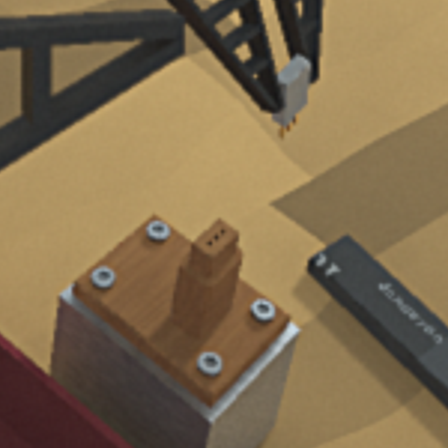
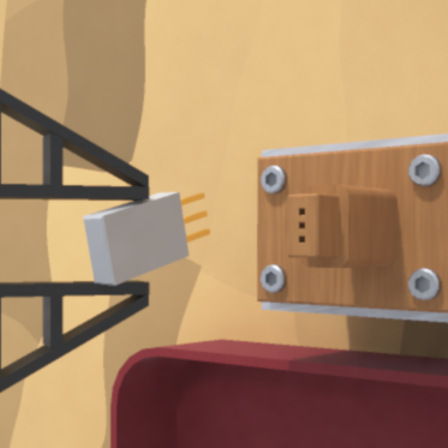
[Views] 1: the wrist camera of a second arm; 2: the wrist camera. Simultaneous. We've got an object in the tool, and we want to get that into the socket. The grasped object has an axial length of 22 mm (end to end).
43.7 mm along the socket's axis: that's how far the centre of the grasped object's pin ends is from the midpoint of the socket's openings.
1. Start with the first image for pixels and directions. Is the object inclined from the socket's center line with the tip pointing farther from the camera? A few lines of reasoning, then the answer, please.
If it were straight, the object would be seen about 48° from end-on
It's seen about 36° from end-on
Its rear end leans 48 - 36 = 12° closer to the camera, so its tip points farther from the camera
Answer: yes

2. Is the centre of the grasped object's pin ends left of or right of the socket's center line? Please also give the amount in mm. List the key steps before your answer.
Tip at (288, 129), socket at (216, 237)
Gap along the axis ≈ 43.7 mm
Pushed straight in, it lands at (257, 264)
Its miss has a component of 46.2 px right
Scale that way ≈ 4.16 px/mm
Offset = 46.2 / 4.16 = 11.1 mm
Answer: right, 11.1 mm

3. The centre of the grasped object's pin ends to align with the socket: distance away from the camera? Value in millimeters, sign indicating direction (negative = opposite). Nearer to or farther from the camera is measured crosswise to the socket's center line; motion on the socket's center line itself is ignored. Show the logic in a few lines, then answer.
The first image: tip at (288, 129), socket at (216, 237)
The second image: tip at (205, 213), socket at (301, 225)
Let g be the gap along the axis, d the offset away from the first image's camera, and s the offset to the right in the first image
s ≈ 11.1 mm
In the first image it looks 26.2 mm out along the axis: 0.68 g + 0.73 d - 0.02 s = 26.2
In the second image it looks -1.3 mm across the axis (down is positive): -0.87 d - 0.49 s = -1.3
Solving: g = 44.0 mm, d = -4.8 mm
Answer: 4.8
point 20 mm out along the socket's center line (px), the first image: (228, 178)
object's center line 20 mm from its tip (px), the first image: (291, 74)
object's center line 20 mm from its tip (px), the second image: (106, 248)
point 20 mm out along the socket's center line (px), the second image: (236, 223)
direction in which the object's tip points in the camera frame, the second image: [0.68, -0.24, 0.69]
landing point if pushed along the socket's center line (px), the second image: (361, 220)

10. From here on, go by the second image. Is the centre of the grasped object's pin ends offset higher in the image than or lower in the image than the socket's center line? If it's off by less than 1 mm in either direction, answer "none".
higher

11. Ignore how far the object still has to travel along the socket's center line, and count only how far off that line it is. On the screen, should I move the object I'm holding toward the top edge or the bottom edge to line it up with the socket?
bottom
